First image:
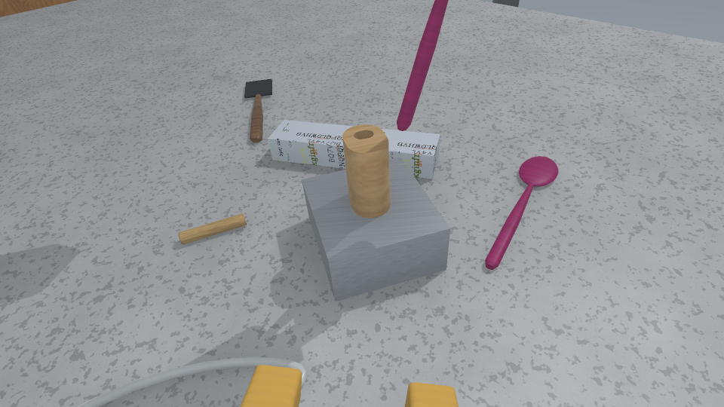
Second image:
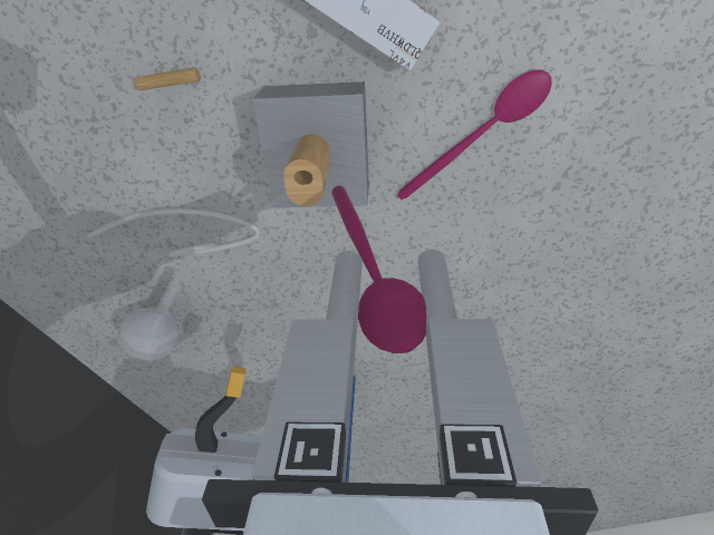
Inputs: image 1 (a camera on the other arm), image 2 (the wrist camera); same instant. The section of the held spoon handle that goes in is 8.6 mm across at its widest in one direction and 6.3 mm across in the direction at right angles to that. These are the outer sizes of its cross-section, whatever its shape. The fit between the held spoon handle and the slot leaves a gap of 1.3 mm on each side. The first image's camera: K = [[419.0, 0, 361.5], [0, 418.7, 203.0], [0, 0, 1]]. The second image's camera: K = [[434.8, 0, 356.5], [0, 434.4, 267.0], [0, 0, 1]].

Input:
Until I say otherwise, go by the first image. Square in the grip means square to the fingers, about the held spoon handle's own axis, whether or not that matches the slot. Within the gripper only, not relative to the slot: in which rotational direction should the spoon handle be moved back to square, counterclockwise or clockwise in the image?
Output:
Clockwise
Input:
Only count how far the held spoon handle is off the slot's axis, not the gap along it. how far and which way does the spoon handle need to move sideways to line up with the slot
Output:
21.1 mm left
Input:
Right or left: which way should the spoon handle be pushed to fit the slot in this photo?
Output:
It should be pushed to the left.
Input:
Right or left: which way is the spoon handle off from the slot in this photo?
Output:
It's off to the right.
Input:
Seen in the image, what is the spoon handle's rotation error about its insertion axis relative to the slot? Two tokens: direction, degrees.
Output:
anticlockwise 15.4
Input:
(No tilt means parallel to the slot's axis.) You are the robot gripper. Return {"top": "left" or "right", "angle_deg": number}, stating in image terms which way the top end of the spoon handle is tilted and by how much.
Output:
{"top": "right", "angle_deg": 16.2}
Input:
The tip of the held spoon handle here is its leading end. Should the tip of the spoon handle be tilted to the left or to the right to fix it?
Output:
The tip should be tilted to the right.
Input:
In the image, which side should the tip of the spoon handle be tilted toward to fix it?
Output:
Right
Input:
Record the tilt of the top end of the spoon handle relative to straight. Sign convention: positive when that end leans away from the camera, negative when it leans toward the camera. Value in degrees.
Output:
3.1°
